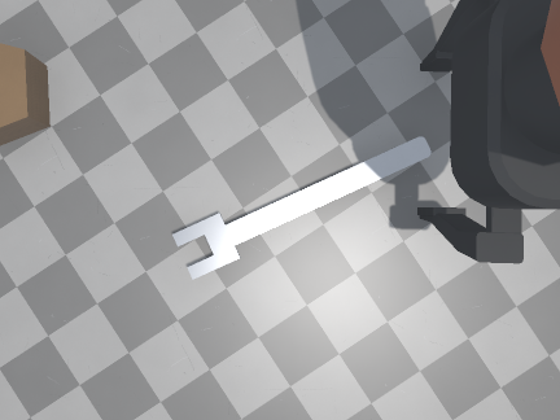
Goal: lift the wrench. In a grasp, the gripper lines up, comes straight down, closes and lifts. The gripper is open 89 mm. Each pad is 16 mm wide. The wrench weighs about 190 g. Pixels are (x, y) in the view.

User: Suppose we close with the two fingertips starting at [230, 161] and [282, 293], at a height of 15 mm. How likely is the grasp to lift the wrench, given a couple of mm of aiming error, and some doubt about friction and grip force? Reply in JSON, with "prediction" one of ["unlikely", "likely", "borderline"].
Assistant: {"prediction": "unlikely"}
